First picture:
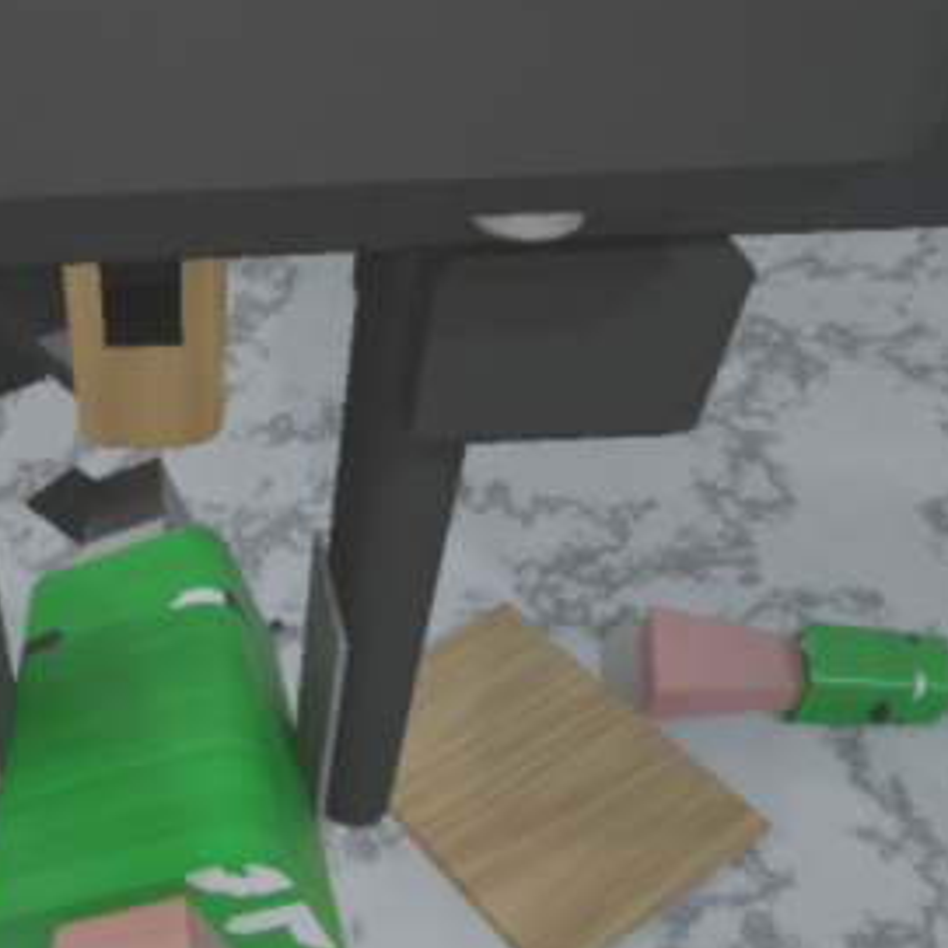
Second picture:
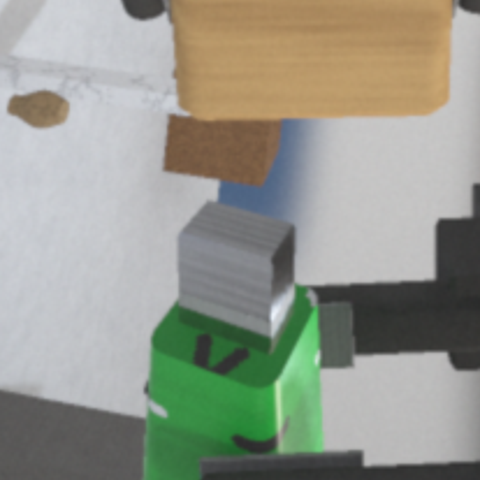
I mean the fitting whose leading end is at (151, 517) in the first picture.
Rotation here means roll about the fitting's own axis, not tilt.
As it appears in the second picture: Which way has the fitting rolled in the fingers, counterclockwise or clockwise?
clockwise

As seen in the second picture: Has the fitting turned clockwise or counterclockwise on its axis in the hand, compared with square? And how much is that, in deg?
clockwise, 21°

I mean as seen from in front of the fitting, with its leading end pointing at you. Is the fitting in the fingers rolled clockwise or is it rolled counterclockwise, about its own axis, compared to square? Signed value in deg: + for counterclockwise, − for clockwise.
-21

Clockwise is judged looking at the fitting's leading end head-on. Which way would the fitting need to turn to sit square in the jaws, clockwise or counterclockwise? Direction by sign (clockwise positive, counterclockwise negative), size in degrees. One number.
-21
